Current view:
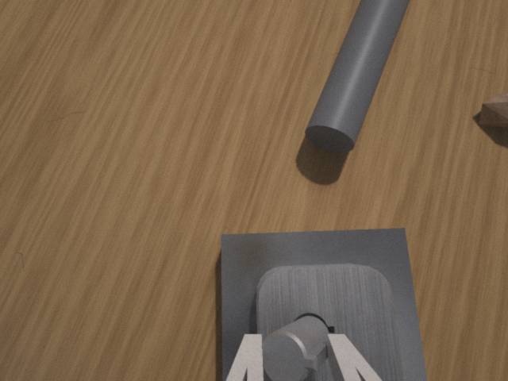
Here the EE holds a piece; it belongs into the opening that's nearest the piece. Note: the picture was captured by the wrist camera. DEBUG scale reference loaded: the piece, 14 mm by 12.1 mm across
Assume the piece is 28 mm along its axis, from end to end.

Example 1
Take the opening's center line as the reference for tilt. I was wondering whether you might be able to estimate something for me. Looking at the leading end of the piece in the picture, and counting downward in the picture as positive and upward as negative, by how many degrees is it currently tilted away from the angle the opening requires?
+4°
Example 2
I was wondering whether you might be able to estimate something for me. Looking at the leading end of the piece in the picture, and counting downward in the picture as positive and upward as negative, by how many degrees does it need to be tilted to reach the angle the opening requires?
-4°
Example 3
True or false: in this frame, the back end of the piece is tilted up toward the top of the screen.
True
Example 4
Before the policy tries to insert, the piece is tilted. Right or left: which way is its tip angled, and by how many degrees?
Right, 25 degrees
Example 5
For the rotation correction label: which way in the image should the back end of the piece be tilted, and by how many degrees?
Right, 25°
